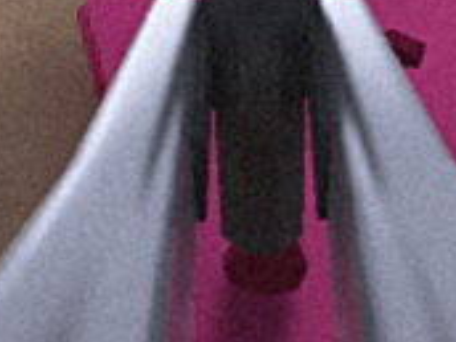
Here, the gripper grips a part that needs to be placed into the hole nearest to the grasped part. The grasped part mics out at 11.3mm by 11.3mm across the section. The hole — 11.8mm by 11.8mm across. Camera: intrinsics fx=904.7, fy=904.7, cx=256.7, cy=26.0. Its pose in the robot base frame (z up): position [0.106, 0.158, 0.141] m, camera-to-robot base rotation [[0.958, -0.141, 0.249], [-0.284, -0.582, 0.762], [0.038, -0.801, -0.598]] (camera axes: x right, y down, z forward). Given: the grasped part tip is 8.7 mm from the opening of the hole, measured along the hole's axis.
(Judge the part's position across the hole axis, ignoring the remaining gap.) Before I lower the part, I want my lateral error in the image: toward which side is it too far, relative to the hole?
The left.
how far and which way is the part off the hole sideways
0.8 mm left
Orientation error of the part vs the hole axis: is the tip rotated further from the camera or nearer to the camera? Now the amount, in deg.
2 degrees nearer
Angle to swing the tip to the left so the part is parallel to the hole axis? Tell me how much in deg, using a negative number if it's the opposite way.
3
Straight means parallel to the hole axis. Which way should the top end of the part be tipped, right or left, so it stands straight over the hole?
It should be tipped right.
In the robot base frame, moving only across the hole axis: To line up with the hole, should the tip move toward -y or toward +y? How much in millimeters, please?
0.6 mm +y
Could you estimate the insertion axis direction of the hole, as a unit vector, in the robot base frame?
[0.00, 0.00, -1.00]
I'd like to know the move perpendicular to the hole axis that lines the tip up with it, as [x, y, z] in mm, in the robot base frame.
[1.1, 0.6, 0.0]
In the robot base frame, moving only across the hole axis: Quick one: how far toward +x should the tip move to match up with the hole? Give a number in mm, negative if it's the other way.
1.1
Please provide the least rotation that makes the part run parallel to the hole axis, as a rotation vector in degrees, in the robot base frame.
[2, 2, 0]
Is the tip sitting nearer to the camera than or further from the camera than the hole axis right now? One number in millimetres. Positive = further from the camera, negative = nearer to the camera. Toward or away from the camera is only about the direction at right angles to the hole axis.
-0.9
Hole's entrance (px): x=265, y=258
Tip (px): x=262, y=222
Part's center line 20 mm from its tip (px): x=260, y=112
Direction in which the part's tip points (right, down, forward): [0.01, 0.82, 0.57]
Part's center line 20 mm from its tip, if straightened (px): x=268, y=115
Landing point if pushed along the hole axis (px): x=259, y=262
